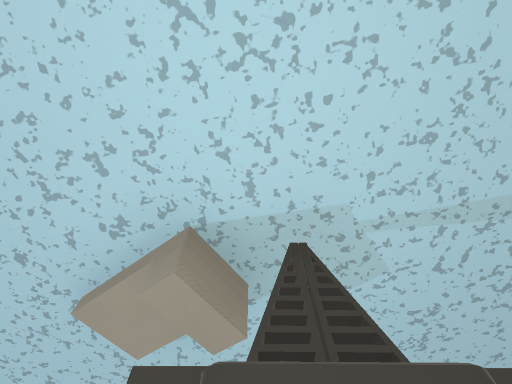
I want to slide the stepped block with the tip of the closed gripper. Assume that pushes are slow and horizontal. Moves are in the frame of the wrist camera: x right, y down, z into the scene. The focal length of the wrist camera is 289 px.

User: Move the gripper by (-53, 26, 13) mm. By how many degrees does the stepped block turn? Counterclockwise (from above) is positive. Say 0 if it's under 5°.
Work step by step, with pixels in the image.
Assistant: The push goes from (297, 247) to (205, 287).
In the image, it goes mostly left.
The center of mass is at (172, 298).
The push's line passes through the center of mass.
Pushing left, through the center of mass, slides it with almost no turn.
Answer: 0
